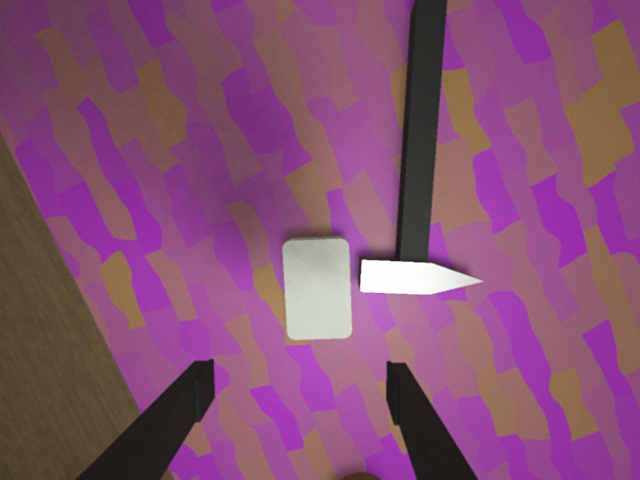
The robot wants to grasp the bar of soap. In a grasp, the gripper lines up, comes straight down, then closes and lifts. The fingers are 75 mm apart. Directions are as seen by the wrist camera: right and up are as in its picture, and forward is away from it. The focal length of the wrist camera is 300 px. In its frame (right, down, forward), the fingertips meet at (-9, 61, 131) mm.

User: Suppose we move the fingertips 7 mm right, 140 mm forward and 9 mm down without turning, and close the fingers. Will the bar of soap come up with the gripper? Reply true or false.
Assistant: true

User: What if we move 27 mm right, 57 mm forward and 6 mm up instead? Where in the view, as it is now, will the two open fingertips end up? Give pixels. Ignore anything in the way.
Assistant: (289, 326) and (409, 327)

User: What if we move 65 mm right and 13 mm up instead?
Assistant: (362, 349) and (535, 350)

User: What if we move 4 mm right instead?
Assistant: (224, 378) and (395, 380)

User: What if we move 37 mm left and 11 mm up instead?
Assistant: (131, 352) and (301, 353)
